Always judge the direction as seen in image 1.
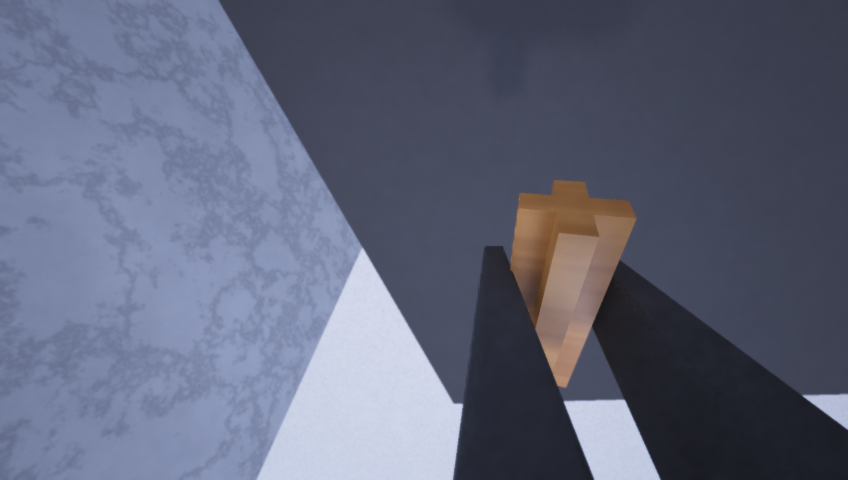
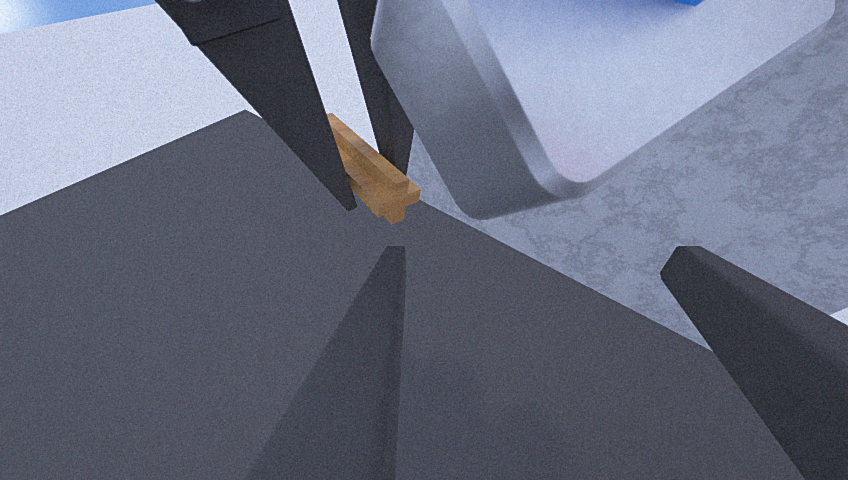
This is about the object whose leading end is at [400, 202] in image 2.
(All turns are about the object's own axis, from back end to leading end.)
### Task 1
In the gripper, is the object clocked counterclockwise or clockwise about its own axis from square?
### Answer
clockwise

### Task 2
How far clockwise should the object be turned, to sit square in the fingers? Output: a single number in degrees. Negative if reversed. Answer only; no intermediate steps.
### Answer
-16

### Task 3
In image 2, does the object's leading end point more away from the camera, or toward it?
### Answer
toward
